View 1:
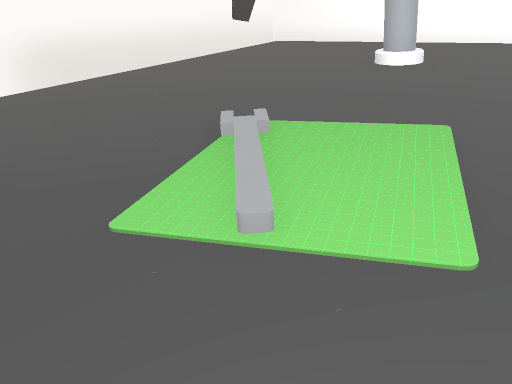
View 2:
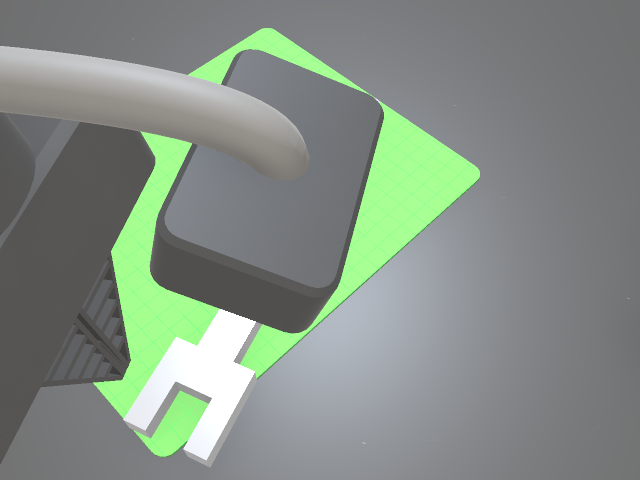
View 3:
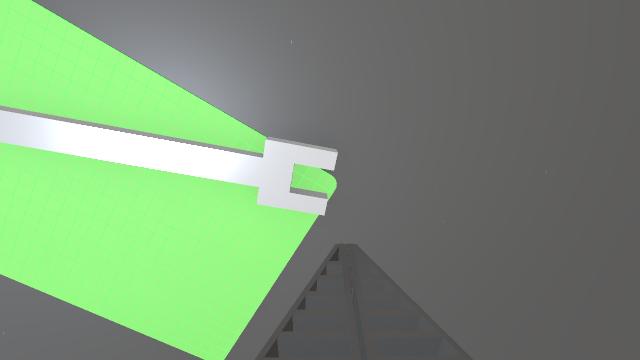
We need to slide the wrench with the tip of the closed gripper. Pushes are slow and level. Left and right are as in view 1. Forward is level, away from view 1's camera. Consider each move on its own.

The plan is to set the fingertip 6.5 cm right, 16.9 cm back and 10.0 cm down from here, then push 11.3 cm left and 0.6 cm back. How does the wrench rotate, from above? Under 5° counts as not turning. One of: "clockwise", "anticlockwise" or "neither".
clockwise

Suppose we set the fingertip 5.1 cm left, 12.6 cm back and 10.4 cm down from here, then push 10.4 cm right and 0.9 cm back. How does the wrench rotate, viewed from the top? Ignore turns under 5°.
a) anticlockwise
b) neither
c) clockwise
a

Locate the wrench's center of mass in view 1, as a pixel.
(247, 148)
